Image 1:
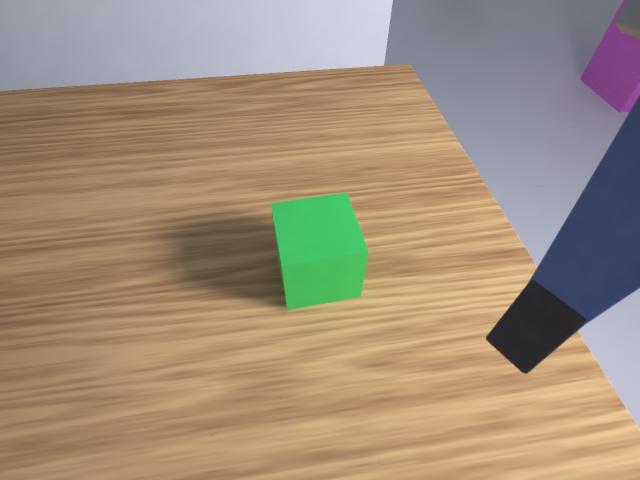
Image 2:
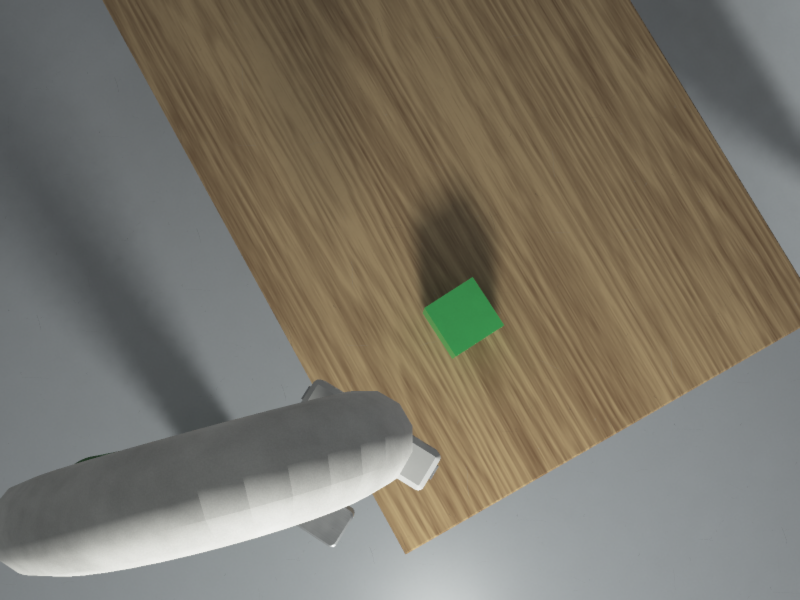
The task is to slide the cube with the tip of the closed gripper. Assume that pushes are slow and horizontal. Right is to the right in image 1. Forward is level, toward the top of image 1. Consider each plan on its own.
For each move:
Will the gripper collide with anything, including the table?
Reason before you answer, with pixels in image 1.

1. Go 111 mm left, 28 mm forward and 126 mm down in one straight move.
Path of the gripper's tip: (522, 338) to (255, 382)
Height above the table: 143 mm to 17 mm
Nothing is in the way.
Answer: No.

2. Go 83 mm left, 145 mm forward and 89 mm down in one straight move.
Path of the gripper's tip: (522, 338) to (301, 211)
Height above the table: 143 mm to 55 mm
After 179 mm, a finger hits the cube at (299, 209).
Answer: Yes.

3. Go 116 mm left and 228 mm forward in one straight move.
Path of the gripper's tip: (522, 338) to (255, 44)
Height above the table: 143 mm to 143 mm
Nothing is in the way.
Answer: No.

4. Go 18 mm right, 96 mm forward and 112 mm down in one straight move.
Path of the gripper's tip: (522, 338) to (438, 282)
Height above the table: 143 mm to 31 mm
Nothing is in the way.
Answer: No.
